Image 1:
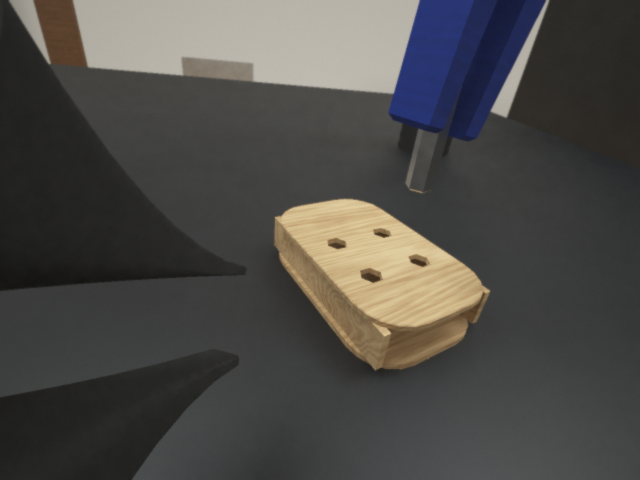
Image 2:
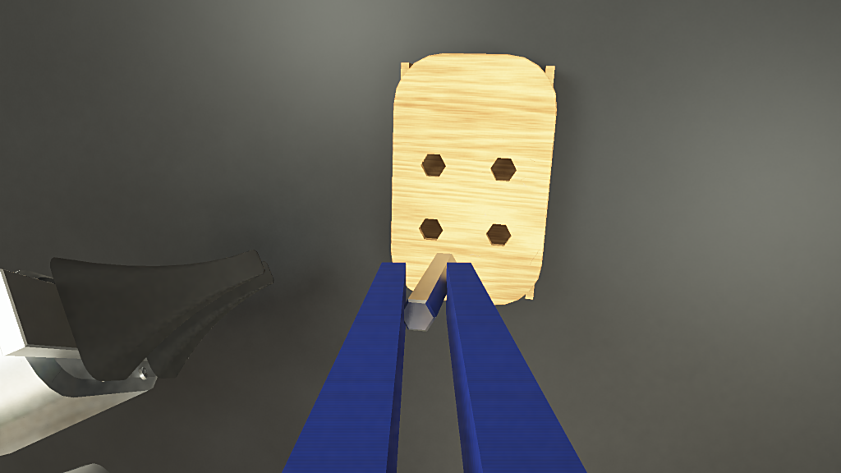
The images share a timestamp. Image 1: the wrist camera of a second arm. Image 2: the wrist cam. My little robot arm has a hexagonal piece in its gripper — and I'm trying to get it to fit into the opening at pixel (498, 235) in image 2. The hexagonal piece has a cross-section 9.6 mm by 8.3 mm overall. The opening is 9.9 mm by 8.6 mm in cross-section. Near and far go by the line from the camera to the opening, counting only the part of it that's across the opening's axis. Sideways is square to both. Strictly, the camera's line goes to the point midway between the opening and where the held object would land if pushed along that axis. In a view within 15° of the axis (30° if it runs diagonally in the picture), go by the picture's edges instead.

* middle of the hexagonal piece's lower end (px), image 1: [418, 188]
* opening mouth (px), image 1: [419, 260]
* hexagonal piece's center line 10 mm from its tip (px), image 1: [425, 161]
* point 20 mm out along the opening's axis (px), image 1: [431, 220]
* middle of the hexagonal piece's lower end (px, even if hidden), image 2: [444, 265]
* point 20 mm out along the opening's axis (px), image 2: [494, 249]
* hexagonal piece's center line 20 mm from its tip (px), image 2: [433, 285]
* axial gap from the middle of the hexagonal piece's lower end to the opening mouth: 36.7 mm
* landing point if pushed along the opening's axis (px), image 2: [459, 236]
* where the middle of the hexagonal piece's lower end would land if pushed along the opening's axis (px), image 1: [396, 271]

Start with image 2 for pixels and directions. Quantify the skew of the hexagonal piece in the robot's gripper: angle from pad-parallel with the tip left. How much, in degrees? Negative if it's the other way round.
-11.8

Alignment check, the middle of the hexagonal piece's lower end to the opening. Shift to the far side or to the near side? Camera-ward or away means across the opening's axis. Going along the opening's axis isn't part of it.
near side

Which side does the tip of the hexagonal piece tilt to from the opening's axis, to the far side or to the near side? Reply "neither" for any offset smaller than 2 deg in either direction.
neither

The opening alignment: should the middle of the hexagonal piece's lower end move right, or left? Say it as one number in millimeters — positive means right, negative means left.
+13.6

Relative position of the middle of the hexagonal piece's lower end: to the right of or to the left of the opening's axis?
left

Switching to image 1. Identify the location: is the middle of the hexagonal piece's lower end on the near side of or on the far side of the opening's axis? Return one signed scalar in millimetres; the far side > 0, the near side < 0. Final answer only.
-12.9

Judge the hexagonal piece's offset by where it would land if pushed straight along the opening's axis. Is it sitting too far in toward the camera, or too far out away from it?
Too far in toward the camera

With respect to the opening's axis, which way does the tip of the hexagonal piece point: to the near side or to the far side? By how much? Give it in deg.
0.0 deg
